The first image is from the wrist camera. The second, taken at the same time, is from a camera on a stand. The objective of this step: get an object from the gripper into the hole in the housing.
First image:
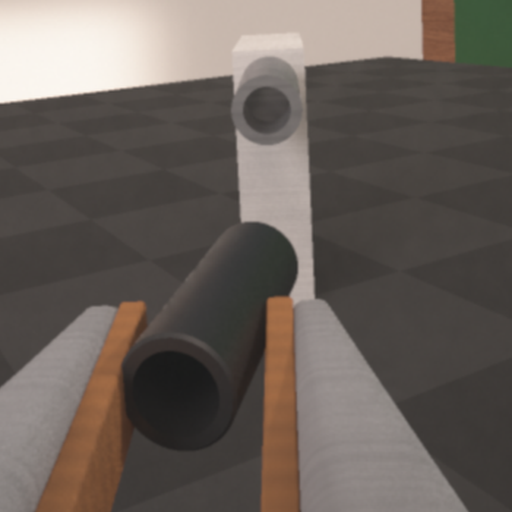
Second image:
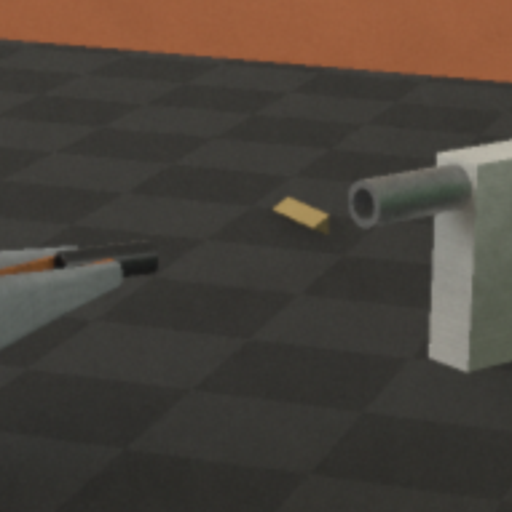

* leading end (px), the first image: (255, 264)
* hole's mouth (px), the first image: (266, 110)
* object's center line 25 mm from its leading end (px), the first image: (180, 386)
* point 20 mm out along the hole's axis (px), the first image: (264, 130)
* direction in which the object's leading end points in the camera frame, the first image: [0.23, -0.14, 0.96]
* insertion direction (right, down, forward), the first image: [0.04, -0.13, 0.99]
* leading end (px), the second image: (151, 256)
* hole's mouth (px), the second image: (363, 204)
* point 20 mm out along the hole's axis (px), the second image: (309, 214)
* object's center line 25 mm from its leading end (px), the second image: (63, 267)
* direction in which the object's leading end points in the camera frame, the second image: [0.88, -0.11, 0.47]
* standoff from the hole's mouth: 74.6 mm
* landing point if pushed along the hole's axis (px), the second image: (363, 215)
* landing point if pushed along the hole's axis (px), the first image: (267, 127)
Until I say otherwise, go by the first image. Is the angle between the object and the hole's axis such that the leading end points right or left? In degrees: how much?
right, 10.8°
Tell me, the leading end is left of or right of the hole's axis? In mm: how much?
right, 0.1 mm
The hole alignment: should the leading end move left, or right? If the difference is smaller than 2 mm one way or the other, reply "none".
none
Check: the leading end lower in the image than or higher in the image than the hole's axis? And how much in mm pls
lower, 3.4 mm
